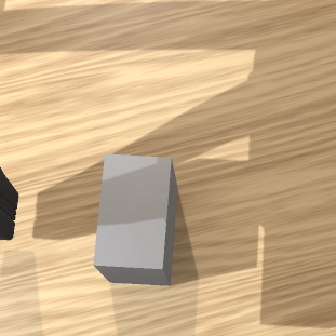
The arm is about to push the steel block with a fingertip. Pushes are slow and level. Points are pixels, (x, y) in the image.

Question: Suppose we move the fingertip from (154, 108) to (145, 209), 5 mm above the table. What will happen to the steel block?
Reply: It slides along with almost no turn.

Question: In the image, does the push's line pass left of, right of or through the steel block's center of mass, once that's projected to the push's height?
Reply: Through it

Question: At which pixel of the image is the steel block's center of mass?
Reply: (139, 223)

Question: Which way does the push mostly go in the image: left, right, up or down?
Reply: down
